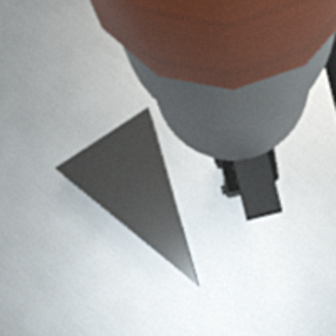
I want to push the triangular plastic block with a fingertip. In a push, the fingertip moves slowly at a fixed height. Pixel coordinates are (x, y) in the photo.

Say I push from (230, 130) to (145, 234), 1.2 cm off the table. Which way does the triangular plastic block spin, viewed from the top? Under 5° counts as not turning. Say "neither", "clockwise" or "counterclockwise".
clockwise
